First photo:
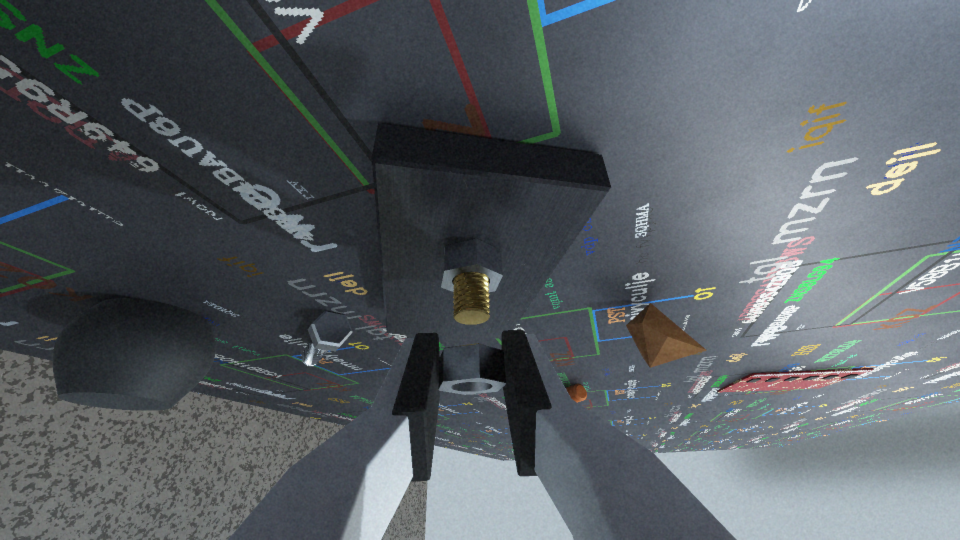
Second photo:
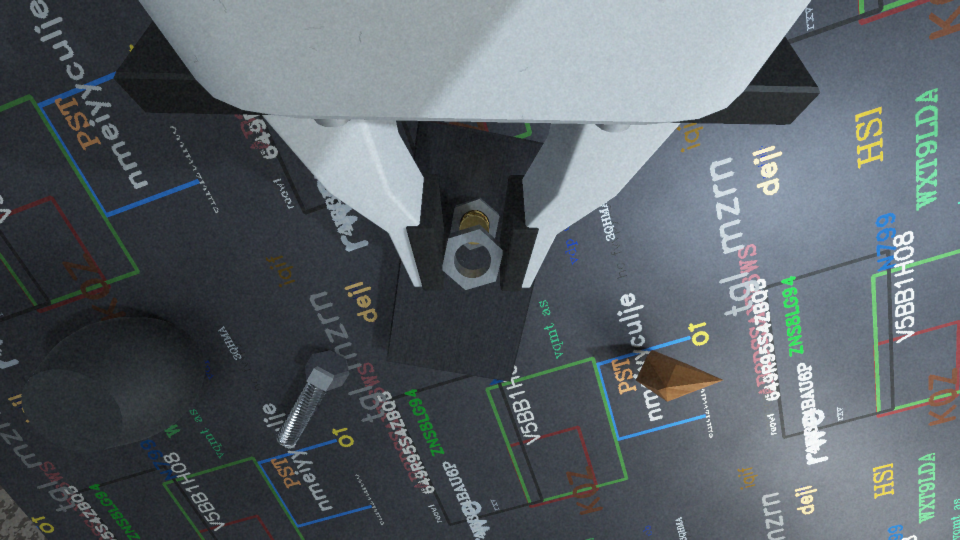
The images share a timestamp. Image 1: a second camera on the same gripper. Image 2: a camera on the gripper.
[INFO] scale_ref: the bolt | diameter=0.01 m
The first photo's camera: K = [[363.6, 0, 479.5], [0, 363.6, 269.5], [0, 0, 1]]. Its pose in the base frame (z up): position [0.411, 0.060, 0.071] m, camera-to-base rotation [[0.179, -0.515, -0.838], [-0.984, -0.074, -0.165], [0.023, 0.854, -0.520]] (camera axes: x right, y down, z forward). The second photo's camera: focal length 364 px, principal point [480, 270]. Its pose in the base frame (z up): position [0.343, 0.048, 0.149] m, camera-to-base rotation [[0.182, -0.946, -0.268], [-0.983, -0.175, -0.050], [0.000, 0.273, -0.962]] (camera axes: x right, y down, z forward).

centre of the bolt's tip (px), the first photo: [471, 317]
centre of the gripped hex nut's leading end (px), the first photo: [471, 354]
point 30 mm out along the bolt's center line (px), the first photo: [473, 443]
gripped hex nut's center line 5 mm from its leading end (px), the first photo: [471, 373]
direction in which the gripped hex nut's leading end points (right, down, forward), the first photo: [-0.03, -0.86, 0.51]
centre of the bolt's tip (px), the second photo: [474, 230]
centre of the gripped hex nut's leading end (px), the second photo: [472, 253]
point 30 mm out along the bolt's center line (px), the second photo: [472, 250]
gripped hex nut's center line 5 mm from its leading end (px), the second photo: [472, 257]
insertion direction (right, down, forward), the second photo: [0.00, -0.27, 0.96]
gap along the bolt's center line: 8 mm
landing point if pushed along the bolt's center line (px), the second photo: [473, 247]
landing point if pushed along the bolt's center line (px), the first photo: [470, 326]

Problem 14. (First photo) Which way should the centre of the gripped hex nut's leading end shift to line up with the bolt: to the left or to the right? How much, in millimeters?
0 mm

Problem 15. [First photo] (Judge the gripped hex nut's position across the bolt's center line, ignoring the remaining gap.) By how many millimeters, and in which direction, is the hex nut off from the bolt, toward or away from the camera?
6 mm away from the camera

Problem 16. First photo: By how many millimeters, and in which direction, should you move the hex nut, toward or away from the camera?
6 mm toward the camera
